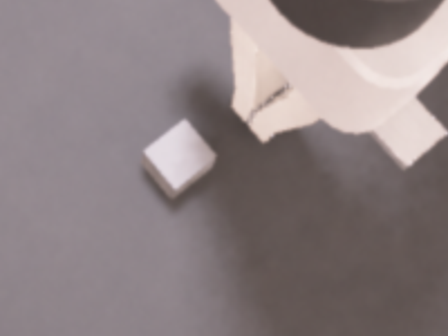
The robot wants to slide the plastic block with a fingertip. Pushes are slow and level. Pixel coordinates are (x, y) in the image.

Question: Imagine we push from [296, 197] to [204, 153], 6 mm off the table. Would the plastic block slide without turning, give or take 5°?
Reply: No
